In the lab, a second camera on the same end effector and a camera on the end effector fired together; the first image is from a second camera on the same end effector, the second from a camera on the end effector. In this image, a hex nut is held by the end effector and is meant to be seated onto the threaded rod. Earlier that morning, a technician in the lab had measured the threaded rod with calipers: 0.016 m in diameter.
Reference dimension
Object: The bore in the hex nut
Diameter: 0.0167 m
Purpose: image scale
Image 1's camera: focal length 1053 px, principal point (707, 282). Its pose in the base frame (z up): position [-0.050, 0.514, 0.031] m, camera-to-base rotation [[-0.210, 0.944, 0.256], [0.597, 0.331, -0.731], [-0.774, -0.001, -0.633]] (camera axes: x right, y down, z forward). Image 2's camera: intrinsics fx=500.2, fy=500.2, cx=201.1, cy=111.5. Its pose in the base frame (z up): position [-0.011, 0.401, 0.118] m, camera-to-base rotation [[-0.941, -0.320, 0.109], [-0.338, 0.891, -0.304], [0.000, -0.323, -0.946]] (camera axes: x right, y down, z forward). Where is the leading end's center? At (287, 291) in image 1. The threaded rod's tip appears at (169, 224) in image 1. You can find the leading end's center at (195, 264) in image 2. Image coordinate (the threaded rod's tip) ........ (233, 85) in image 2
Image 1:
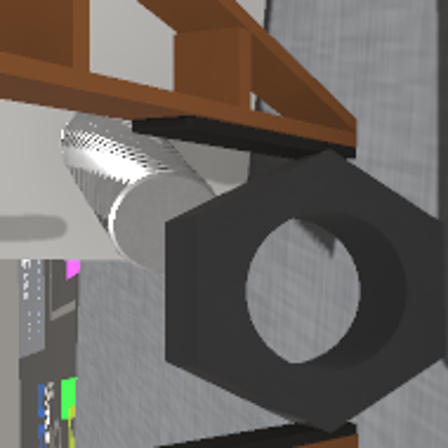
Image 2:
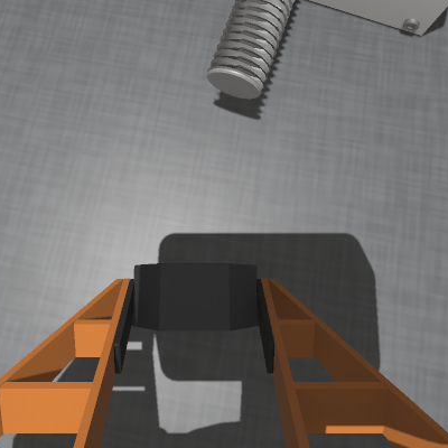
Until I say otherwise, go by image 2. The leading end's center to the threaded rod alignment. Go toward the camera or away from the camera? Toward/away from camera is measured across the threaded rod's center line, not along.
Toward

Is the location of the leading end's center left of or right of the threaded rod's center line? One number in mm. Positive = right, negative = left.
6.6

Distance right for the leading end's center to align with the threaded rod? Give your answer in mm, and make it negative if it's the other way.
-6.6

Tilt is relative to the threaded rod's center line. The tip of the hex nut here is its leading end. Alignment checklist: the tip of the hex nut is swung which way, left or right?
left

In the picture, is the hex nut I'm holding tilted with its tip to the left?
Yes

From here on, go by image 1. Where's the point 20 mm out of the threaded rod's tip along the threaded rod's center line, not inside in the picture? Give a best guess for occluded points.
(203, 269)

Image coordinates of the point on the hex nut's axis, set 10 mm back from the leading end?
(318, 290)

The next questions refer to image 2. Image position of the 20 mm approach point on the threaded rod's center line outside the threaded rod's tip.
(207, 154)

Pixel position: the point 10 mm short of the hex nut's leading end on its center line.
(195, 309)

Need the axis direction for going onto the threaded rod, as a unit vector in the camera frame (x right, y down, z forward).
[0.35, -0.89, 0.30]

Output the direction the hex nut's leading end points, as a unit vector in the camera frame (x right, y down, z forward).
[0.00, -0.95, 0.32]

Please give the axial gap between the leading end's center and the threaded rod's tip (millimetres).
46.1 mm

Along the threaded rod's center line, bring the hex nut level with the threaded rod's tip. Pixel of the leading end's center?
(255, 97)

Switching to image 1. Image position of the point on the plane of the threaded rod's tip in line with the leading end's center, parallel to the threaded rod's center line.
(191, 182)

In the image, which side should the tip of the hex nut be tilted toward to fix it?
Right
